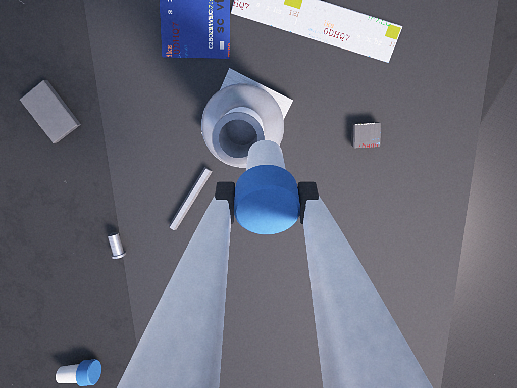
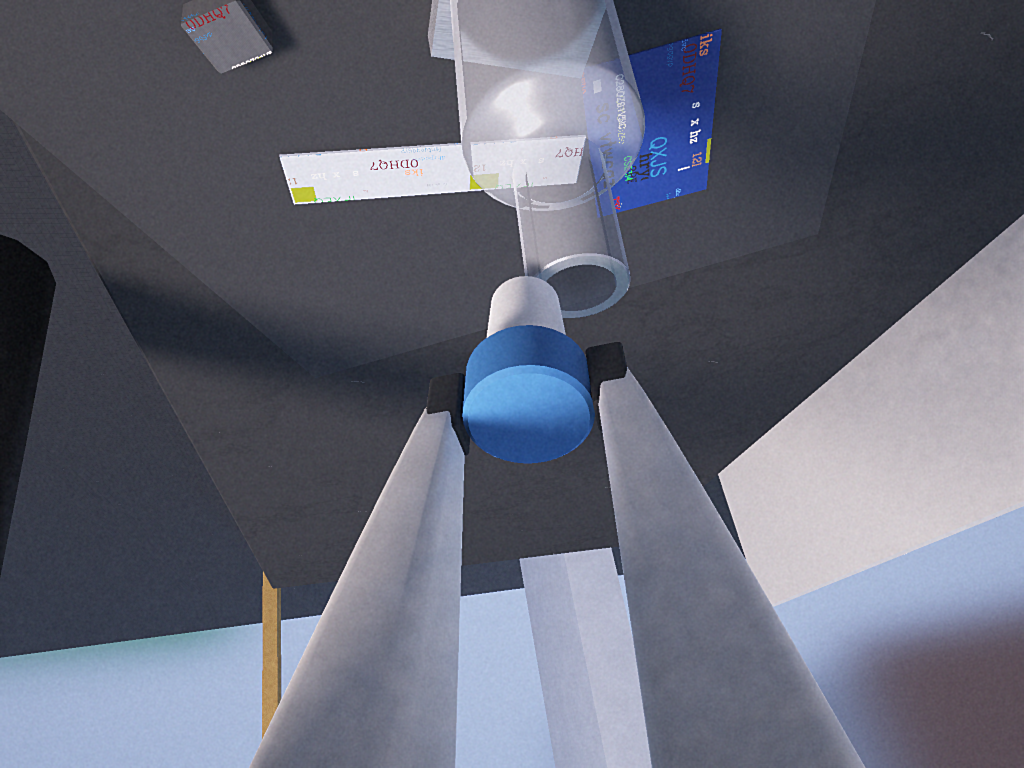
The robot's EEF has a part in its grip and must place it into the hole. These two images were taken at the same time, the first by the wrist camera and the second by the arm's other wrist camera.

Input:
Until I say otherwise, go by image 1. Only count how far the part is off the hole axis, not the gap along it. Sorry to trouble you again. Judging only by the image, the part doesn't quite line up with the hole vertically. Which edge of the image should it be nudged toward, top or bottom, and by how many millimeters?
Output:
Top, 6 mm
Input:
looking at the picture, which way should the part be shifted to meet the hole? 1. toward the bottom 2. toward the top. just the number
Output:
2
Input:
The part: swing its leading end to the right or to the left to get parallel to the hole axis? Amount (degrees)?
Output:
0°
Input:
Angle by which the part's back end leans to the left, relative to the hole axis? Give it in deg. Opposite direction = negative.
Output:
0
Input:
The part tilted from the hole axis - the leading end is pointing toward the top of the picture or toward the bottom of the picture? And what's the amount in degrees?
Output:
22° up
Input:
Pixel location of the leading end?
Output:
(265, 154)
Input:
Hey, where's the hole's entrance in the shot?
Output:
(238, 139)
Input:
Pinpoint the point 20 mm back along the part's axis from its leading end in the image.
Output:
(266, 182)
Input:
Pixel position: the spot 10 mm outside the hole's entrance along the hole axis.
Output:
(236, 142)
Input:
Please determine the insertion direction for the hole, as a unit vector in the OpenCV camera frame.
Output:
[0.00, -0.31, 0.95]
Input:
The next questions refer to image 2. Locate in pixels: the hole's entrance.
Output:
(579, 289)
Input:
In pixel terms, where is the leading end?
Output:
(525, 305)
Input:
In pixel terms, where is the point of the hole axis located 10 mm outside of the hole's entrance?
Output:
(585, 324)
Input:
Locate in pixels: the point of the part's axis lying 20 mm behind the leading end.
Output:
(526, 360)
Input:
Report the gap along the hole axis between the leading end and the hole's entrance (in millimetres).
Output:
6
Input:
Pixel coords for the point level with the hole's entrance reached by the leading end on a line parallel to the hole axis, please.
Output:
(522, 284)
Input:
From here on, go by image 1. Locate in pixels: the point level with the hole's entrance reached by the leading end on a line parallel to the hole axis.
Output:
(264, 152)
